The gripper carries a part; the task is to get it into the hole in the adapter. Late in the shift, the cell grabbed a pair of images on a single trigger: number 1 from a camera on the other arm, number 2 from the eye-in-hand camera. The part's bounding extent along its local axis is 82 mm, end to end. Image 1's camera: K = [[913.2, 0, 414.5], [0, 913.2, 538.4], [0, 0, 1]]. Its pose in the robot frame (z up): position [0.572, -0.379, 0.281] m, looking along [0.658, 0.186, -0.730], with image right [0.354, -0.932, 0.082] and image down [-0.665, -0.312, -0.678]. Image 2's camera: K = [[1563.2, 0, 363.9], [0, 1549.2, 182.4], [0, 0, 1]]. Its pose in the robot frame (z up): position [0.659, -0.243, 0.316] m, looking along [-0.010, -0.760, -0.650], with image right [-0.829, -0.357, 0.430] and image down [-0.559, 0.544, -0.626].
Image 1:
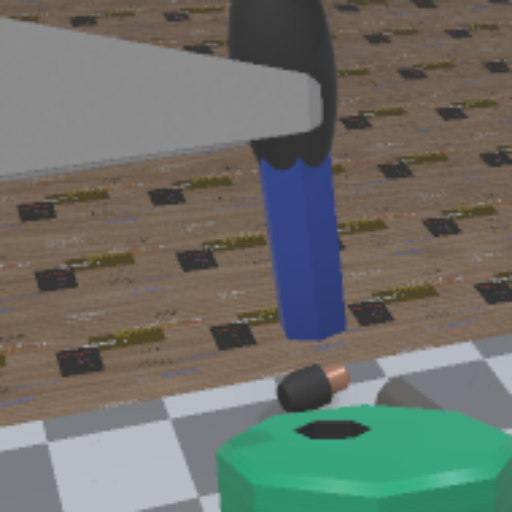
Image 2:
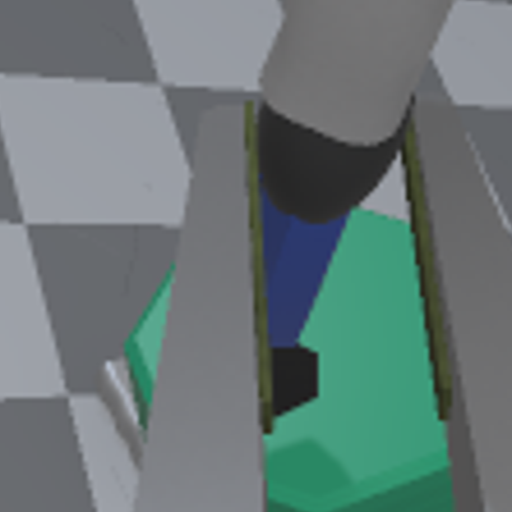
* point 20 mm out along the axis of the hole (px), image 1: (327, 268)
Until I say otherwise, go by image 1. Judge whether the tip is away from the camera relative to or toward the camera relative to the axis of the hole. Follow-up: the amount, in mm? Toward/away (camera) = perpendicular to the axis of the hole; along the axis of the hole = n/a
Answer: toward, 0.1 mm
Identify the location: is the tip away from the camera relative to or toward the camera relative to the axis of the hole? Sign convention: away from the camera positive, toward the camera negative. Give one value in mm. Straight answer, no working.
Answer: -0.1
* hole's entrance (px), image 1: (332, 429)
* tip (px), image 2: (264, 313)
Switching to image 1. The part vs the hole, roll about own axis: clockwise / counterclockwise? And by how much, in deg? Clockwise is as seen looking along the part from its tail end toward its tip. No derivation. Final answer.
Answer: clockwise, 20°
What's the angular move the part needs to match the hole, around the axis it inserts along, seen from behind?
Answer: 20 degrees counterclockwise
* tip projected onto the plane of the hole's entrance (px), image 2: (270, 392)
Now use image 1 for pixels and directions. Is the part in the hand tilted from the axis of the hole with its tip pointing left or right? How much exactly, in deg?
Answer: right, 4°
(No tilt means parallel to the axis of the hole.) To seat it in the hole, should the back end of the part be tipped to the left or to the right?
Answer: right
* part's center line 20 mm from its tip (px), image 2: (310, 181)
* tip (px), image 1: (313, 328)
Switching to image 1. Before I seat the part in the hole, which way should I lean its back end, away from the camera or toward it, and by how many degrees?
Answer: Away from the camera, by 13 degrees.
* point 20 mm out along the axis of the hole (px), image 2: (259, 246)
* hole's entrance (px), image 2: (270, 375)
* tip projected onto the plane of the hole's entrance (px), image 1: (317, 429)
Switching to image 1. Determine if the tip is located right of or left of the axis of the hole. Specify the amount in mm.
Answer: left, 1.9 mm
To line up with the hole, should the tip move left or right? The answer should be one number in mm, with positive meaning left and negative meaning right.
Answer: -1.9
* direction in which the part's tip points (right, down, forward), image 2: [-0.23, 0.59, 0.78]
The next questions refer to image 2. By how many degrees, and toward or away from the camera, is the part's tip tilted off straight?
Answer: 5 degrees, away from the camera.
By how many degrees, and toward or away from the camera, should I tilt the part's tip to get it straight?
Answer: 5 degrees, toward the camera.
